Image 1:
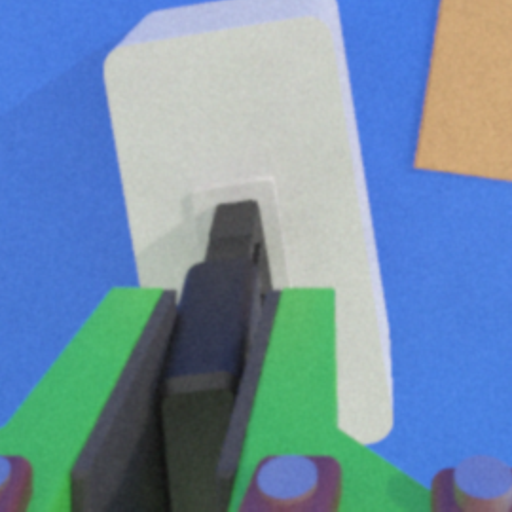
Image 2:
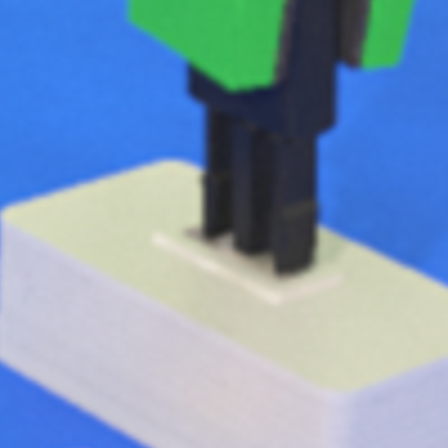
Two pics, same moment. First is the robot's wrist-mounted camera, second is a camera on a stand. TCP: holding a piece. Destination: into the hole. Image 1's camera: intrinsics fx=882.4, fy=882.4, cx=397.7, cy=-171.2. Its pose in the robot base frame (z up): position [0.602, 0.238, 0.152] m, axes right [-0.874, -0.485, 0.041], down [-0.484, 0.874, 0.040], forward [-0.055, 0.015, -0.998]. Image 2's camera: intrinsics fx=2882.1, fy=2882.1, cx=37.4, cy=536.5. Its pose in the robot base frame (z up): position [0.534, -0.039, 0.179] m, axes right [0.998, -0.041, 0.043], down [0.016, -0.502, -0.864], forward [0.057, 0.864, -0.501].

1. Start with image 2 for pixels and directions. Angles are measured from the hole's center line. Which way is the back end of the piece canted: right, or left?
It's canted left.

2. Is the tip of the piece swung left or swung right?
It's swung right.

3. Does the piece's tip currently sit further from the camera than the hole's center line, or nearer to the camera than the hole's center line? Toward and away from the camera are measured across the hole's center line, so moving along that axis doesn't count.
nearer

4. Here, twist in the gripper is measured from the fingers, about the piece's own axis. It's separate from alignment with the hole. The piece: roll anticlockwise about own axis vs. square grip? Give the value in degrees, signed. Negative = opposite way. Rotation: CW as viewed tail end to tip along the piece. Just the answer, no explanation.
+4

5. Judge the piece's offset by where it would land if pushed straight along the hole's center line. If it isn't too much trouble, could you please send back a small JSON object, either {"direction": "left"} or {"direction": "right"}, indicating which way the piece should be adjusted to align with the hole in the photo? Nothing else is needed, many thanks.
{"direction": "left"}

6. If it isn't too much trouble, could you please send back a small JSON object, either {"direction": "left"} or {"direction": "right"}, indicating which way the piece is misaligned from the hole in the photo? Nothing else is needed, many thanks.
{"direction": "right"}

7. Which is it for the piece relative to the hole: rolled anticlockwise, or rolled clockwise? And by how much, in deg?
5° clockwise

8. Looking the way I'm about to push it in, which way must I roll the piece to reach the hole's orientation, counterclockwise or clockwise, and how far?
Counterclockwise, 5°.
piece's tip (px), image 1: (241, 254)
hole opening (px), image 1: (244, 264)
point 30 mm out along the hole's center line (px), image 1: (210, 403)
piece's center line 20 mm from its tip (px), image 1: (227, 344)
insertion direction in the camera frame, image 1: [-0.04, -0.04, 1.00]
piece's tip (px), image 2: (258, 251)
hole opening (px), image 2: (247, 250)
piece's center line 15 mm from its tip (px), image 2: (260, 144)
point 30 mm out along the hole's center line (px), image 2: (266, 34)
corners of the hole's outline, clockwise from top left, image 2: (177, 232), (216, 219), (318, 269), (279, 283)
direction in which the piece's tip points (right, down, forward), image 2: [0.02, 0.87, 0.49]
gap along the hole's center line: 0.07 cm
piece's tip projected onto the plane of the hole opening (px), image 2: (258, 255)
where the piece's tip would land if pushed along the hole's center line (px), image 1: (242, 252)

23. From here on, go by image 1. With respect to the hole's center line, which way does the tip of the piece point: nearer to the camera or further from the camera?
nearer

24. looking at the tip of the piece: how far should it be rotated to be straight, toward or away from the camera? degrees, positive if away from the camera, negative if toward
+2°
